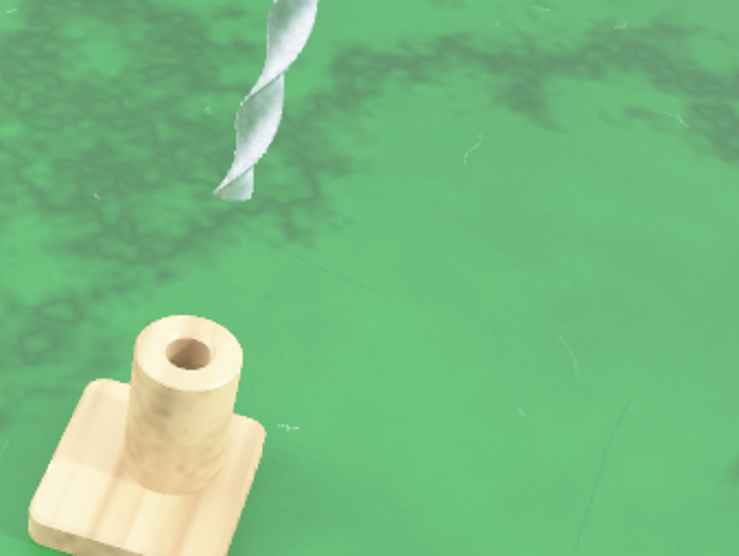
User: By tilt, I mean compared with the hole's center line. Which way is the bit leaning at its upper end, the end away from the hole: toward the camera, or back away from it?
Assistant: Back away from it

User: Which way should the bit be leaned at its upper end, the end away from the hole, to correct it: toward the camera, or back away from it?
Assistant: Toward the camera

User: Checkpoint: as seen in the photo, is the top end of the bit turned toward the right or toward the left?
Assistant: right

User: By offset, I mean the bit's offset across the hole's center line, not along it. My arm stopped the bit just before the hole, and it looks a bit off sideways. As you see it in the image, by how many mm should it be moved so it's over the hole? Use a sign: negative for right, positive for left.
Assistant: +2.7 mm

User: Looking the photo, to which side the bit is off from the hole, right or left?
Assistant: Right

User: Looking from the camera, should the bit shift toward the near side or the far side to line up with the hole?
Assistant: Far side

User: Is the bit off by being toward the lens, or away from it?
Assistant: Toward the lens, 0.8 mm.
